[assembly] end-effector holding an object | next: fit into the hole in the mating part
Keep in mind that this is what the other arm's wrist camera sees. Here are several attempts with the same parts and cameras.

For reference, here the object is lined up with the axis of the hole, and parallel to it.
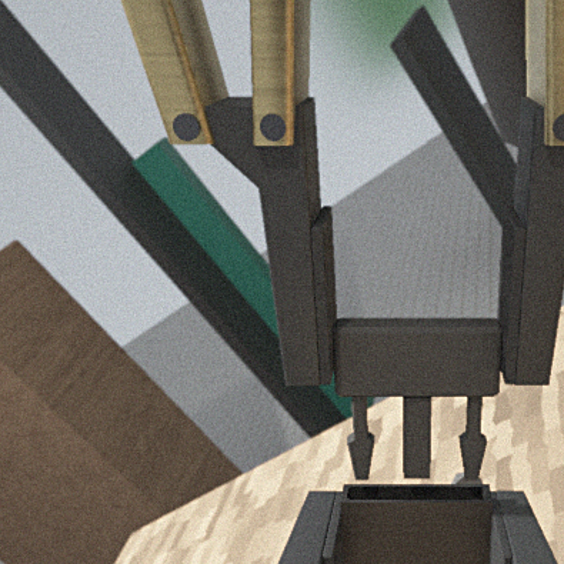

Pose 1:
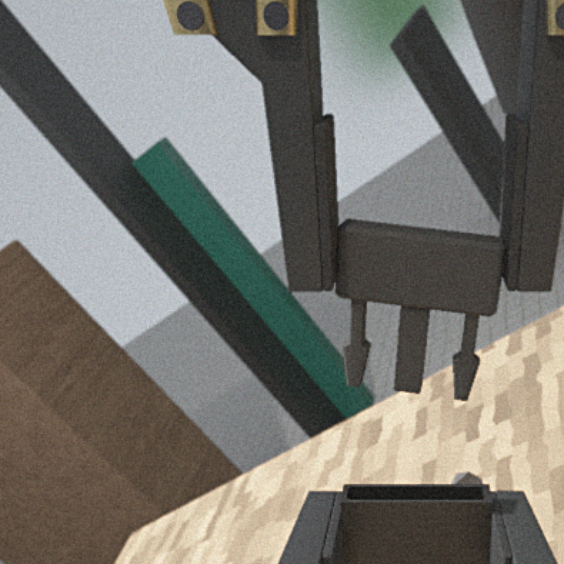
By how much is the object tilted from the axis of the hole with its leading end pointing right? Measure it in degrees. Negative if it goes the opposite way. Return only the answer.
-4.8
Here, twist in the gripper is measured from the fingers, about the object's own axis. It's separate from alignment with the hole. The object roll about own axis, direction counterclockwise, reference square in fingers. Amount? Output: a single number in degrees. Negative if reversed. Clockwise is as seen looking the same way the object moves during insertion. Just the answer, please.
-7.1
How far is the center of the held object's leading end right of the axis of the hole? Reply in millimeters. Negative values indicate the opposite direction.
-2
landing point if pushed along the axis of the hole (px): x=408, y=468

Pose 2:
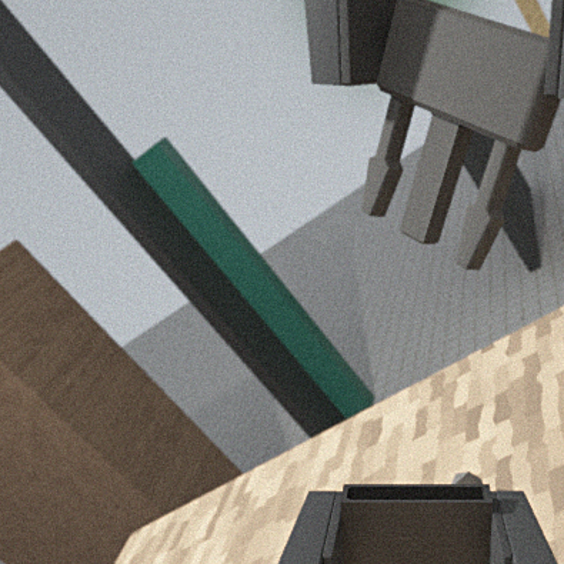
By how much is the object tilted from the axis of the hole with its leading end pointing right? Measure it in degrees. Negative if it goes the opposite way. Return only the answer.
-16.3
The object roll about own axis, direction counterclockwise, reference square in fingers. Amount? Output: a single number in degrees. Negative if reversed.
-7.9
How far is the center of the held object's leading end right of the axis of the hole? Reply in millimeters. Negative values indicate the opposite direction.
0
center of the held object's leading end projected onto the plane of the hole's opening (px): x=416, y=514
